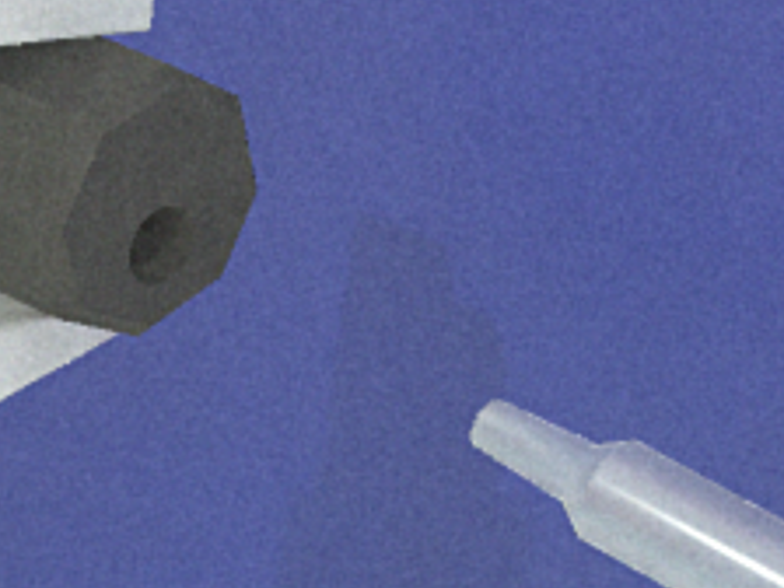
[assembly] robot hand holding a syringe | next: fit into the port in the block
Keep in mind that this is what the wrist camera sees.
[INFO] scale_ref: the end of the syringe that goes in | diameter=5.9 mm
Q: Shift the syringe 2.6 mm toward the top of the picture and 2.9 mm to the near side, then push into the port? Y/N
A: No. Tilt the syringe's back end 4.3 degrees toward the top of the picture, pivoting on its tip. Then make that move, and slide it straight in.
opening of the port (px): [162, 245]
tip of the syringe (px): [488, 422]
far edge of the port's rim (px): [188, 257]
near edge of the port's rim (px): [135, 233]
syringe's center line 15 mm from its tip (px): [626, 499]
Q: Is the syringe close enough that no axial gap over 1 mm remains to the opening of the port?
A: no
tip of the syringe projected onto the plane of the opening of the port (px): [169, 279]
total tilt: 4.4 degrees
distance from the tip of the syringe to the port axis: 3.9 mm
